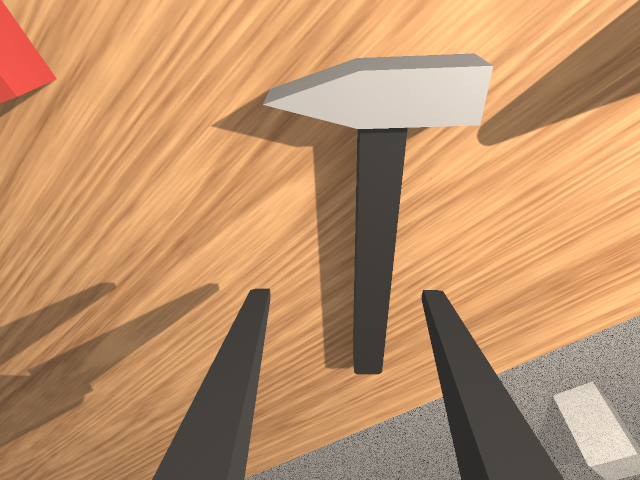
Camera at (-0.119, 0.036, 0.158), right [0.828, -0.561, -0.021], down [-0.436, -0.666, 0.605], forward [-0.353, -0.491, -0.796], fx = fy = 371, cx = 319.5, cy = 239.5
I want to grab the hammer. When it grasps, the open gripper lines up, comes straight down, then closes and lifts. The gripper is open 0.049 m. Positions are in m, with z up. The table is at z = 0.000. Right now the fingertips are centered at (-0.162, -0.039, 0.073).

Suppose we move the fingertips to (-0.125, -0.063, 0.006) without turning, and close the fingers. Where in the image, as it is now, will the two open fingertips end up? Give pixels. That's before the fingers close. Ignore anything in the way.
(383, 189) and (489, 190)

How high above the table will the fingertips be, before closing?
0.006 m

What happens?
A finger hits the hammer on the way in.
